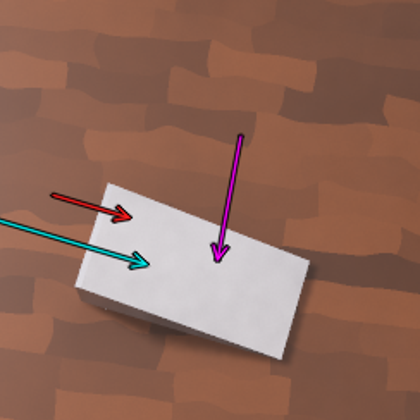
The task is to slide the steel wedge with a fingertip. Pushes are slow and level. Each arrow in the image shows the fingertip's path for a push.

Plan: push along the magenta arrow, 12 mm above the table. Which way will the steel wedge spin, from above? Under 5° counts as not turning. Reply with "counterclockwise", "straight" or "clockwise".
clockwise
